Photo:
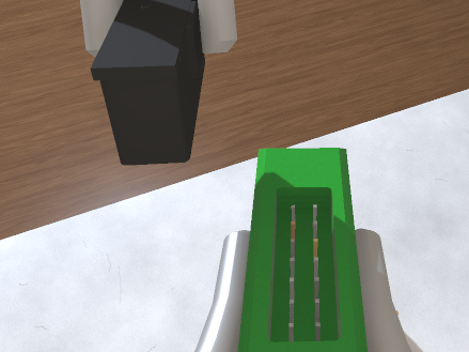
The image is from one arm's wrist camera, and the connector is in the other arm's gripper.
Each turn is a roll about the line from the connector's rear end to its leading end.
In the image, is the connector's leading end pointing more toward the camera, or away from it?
away
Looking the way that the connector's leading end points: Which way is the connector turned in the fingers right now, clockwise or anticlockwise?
clockwise
